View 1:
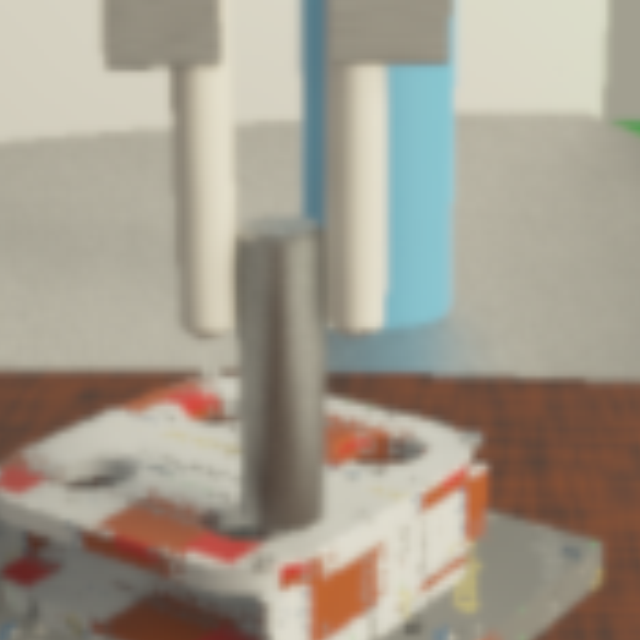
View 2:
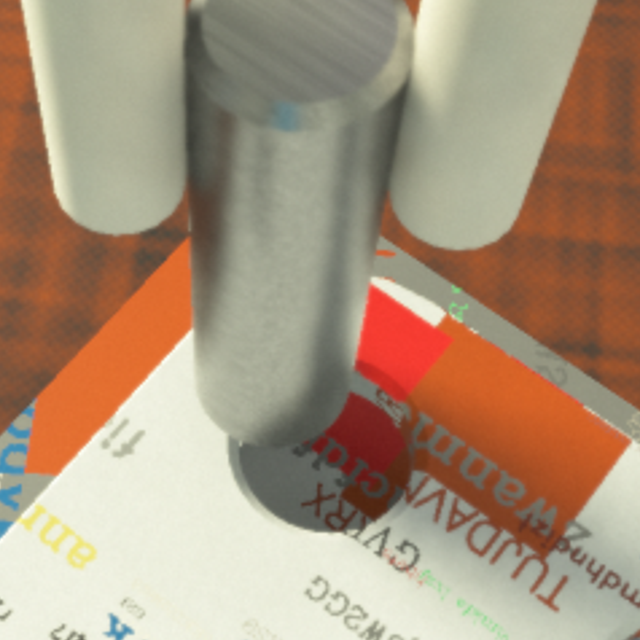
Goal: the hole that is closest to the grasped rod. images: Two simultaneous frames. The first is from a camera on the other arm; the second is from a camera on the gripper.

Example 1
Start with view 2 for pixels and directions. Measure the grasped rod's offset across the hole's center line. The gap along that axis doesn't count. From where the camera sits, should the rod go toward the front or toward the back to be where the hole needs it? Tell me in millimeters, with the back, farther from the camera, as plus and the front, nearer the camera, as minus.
-5.4 mm

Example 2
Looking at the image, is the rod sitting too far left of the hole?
Yes

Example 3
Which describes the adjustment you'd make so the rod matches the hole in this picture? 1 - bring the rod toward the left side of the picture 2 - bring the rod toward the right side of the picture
2

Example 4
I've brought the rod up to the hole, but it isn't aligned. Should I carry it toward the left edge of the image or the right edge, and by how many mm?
The right edge, 6.9 mm
